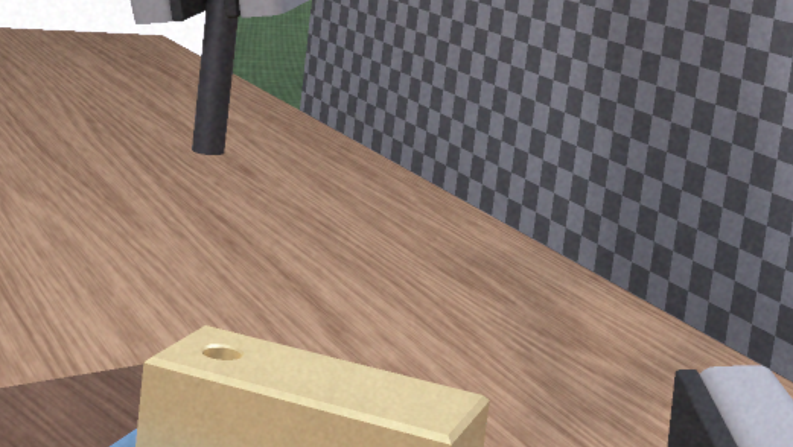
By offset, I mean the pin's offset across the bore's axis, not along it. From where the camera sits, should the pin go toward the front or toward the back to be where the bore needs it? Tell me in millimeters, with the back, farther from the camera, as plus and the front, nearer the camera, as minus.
-1 mm
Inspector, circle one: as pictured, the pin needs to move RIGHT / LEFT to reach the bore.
Right
